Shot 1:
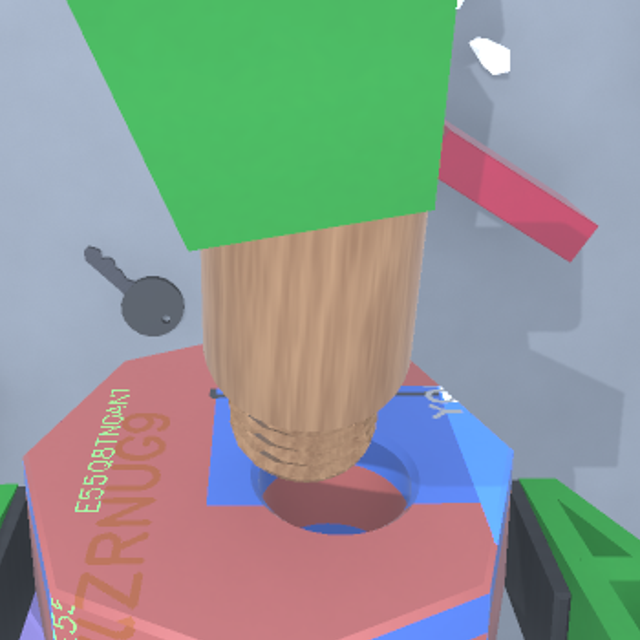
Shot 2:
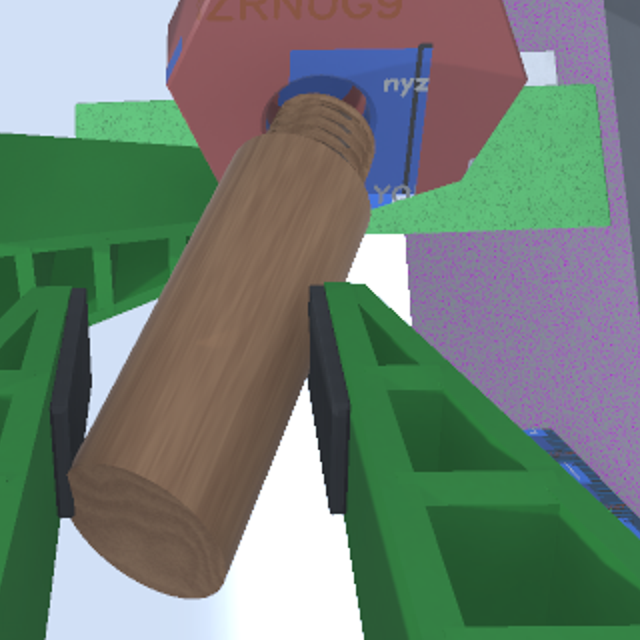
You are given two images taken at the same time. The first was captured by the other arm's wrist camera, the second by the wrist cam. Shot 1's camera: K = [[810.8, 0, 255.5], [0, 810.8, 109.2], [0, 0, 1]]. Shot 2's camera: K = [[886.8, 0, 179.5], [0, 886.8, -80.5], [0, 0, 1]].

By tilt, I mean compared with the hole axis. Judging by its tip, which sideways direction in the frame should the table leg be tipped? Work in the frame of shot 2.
Left

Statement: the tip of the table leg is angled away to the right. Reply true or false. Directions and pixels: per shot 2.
true

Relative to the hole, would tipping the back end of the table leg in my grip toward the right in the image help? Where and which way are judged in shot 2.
Yes

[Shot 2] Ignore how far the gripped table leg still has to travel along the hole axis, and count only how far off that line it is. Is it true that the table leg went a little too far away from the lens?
No
